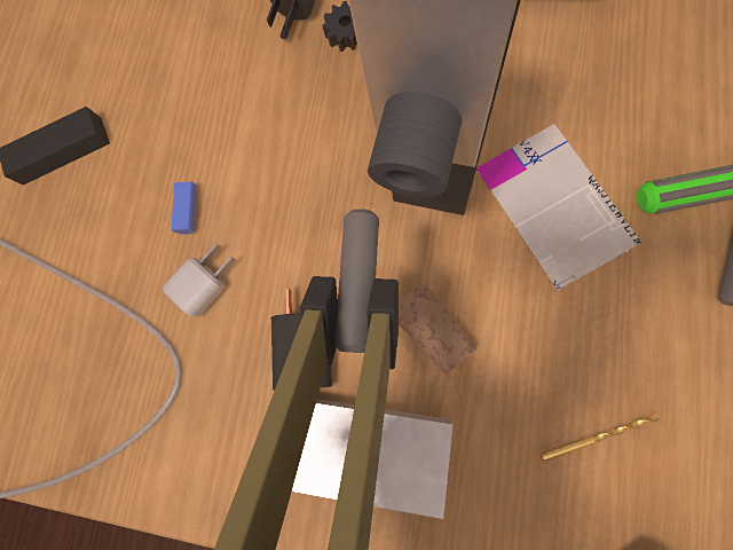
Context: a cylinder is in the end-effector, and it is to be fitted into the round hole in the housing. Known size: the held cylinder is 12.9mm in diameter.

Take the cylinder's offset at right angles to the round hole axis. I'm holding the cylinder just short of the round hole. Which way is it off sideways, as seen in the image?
Left.

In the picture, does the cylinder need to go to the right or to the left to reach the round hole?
It needs to go to the right.

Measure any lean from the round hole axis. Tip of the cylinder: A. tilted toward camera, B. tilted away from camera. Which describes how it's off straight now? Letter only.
B

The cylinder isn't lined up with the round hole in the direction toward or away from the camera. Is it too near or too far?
Too far

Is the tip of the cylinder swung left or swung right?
It's swung left.
